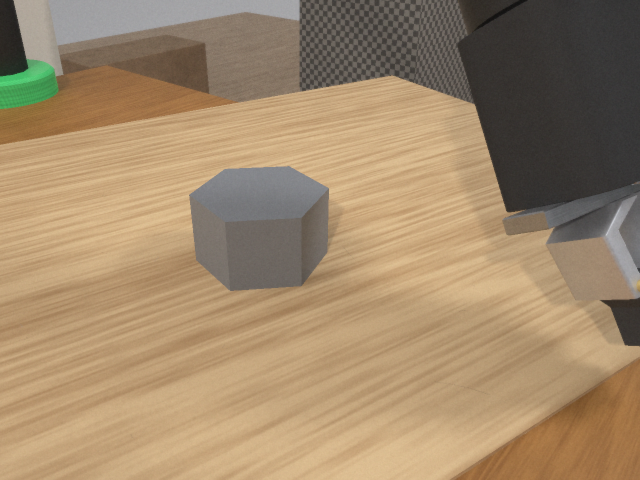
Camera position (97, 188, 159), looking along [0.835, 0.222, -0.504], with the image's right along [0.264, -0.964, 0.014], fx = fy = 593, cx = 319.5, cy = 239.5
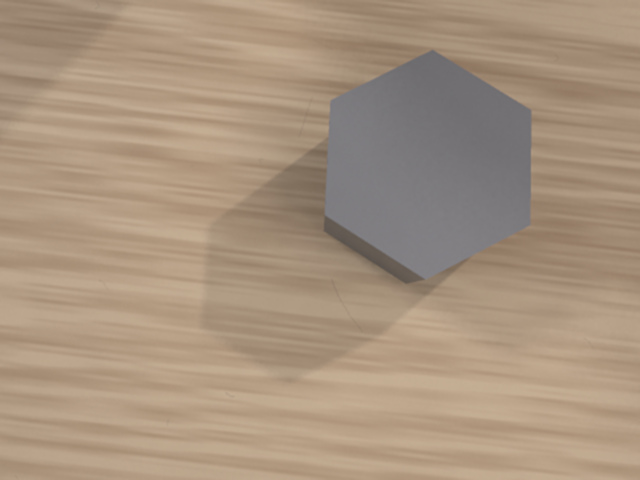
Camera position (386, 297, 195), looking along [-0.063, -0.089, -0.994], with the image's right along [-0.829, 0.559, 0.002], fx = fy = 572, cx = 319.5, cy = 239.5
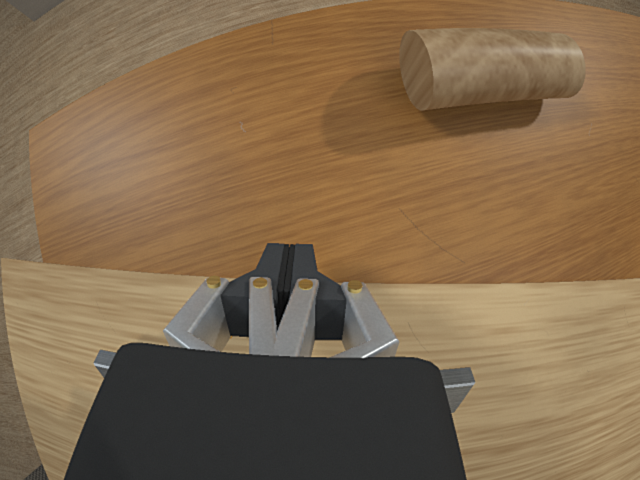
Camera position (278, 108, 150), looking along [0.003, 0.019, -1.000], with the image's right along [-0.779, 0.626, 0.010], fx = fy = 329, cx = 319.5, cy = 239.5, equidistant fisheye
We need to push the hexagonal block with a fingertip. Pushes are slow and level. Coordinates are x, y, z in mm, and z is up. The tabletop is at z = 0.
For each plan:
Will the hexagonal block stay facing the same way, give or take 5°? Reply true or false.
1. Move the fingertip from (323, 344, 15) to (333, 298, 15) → true
